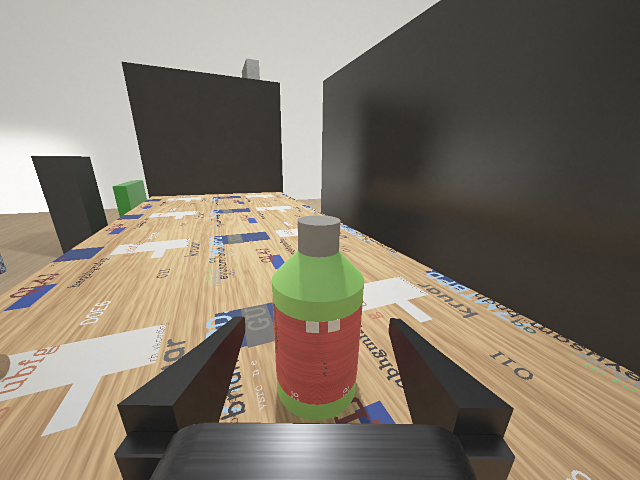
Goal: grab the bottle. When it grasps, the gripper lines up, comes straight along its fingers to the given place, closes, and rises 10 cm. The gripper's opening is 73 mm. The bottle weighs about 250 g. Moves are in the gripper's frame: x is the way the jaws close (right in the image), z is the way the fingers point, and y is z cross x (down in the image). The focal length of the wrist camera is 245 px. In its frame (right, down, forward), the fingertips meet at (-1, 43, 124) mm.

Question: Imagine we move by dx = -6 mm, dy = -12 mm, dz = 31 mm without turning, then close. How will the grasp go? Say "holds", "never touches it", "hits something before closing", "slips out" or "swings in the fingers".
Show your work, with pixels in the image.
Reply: Open fingertips: (248, 274) and (367, 275)
Their height above the table: 108 mm
Way in: clear.
The fingers overlap it by 4 mm from their tips.
They meet a corner or a slope.
That's too steep for friction to hold.
Answer: slips out
